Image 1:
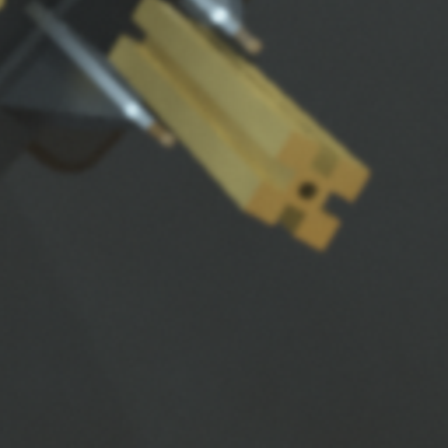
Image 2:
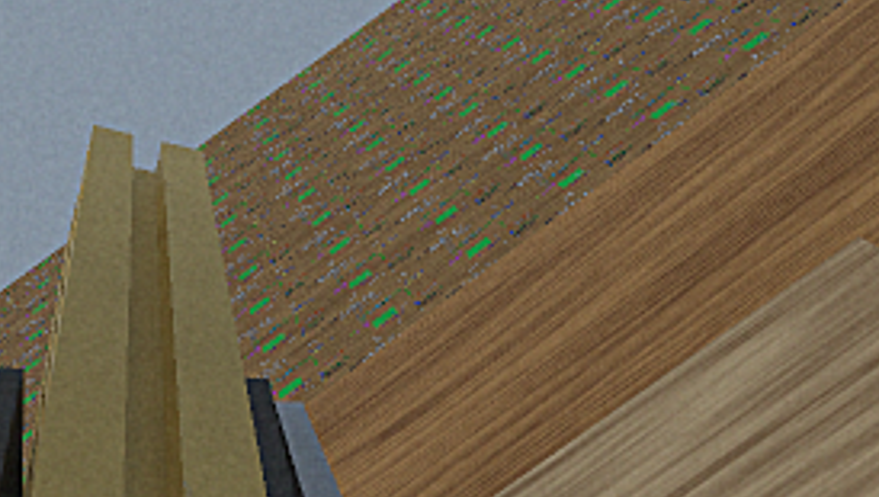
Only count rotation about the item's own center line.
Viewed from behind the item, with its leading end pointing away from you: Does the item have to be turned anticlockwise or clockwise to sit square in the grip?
Anticlockwise

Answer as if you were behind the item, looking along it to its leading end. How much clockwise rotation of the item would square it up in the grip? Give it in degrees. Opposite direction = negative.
-12

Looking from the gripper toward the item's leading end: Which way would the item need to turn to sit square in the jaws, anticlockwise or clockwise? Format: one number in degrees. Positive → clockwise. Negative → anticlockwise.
-12

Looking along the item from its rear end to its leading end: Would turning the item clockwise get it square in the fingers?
No

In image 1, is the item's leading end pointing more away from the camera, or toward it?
Toward
